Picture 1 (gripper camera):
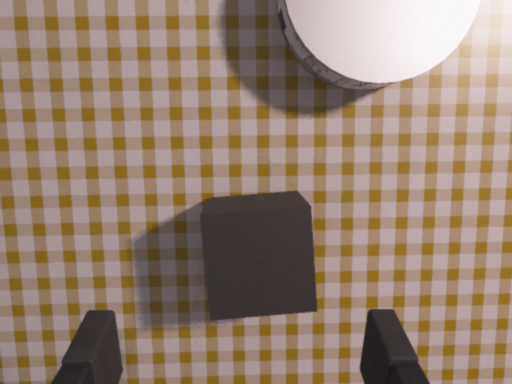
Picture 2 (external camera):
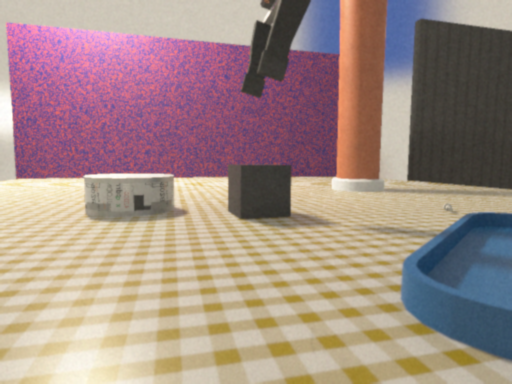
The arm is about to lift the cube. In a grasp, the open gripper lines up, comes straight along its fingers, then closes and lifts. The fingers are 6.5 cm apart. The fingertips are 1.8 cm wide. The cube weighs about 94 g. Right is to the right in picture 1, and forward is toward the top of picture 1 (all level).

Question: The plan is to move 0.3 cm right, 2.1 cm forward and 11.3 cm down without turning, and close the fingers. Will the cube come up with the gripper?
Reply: Yes.
